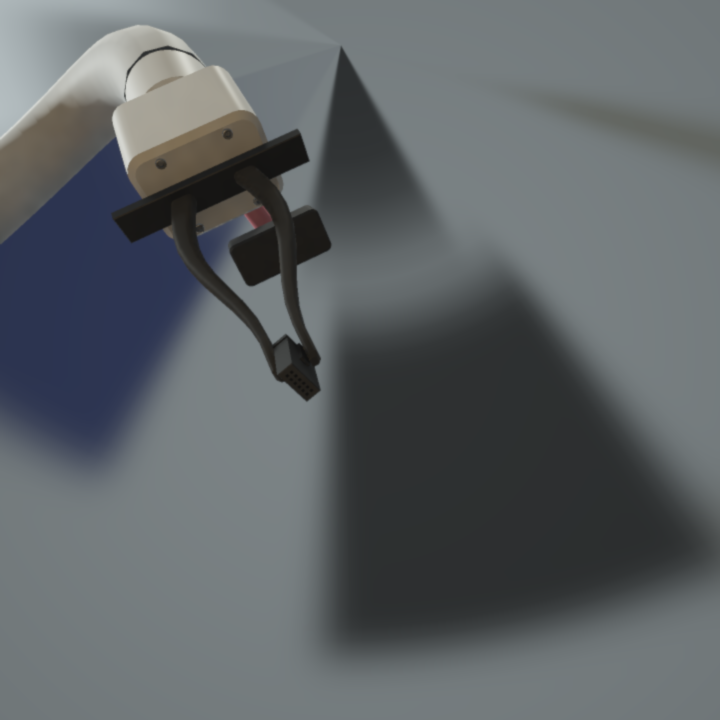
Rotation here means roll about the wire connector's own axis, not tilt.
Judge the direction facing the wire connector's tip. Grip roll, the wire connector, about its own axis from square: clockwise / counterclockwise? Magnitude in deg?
Counterclockwise, 17°
